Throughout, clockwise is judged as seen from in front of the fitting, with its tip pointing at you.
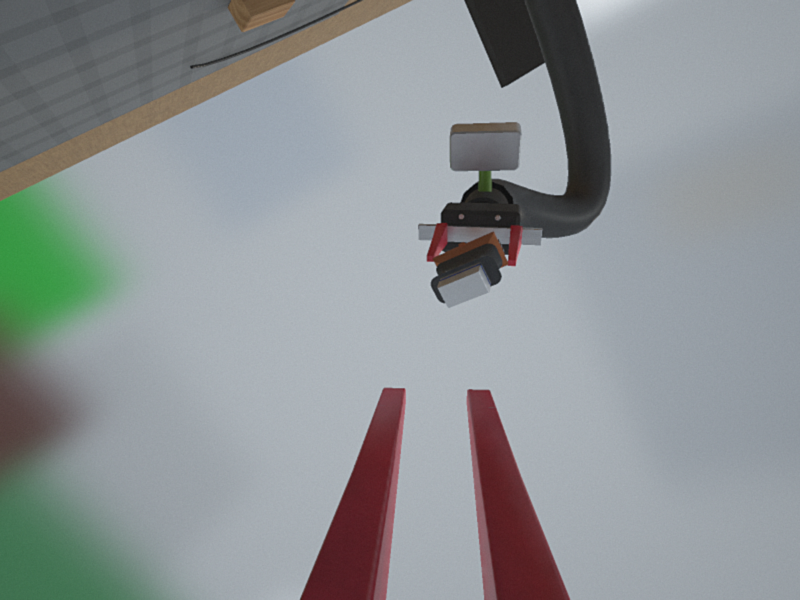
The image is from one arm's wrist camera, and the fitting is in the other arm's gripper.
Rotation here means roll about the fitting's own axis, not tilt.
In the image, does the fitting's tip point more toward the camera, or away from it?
toward
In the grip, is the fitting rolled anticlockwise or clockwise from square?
anticlockwise
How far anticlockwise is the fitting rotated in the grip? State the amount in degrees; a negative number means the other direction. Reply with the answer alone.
+27
